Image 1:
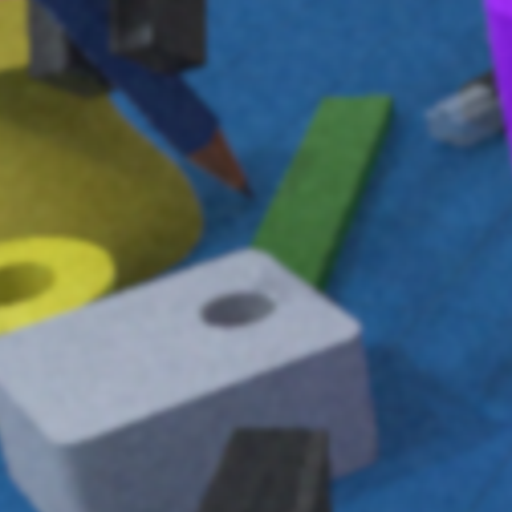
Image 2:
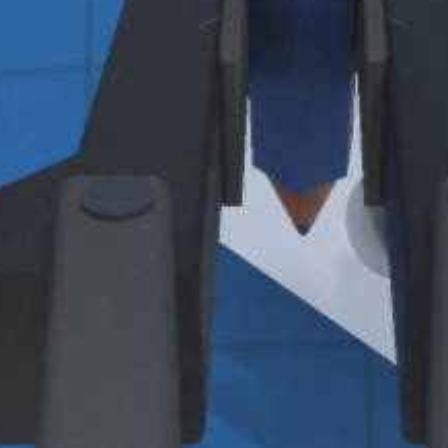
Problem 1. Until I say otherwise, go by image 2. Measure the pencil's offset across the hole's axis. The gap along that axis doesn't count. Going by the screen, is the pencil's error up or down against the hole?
The error is down on the screen.
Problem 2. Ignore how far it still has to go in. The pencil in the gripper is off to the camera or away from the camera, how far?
Away from the camera, 4.1 mm.
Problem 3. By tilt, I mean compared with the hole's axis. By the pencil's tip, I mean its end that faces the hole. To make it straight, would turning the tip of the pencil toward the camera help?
Yes
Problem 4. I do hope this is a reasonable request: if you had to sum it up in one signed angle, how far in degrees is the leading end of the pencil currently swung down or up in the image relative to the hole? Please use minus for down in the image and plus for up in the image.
-28.0°
